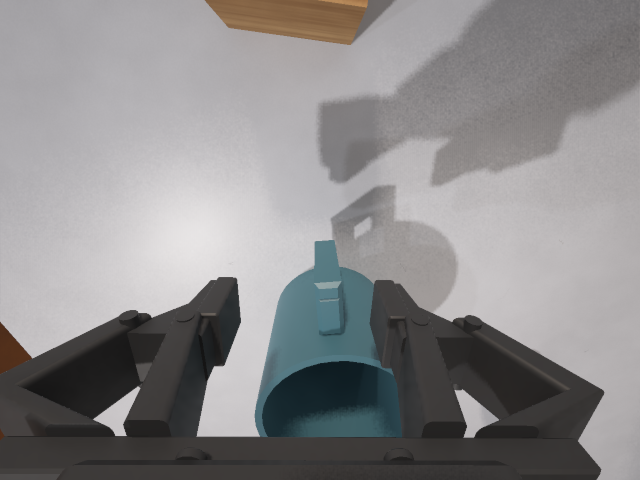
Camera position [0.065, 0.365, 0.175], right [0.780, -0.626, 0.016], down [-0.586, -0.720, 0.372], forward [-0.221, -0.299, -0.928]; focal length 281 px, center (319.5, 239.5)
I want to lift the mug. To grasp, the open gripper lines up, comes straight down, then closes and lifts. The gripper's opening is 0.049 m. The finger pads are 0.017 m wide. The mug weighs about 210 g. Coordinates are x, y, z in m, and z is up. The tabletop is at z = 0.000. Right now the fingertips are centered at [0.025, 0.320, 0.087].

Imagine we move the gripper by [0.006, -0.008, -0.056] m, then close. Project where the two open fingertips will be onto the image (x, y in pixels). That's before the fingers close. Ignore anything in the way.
[281, 246] and [369, 248]

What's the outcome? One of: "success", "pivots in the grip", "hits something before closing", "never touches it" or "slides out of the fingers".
success

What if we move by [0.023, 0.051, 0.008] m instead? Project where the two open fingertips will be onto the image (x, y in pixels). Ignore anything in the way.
[158, 150] and [339, 155]

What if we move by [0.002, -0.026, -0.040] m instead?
[296, 287] and [388, 288]
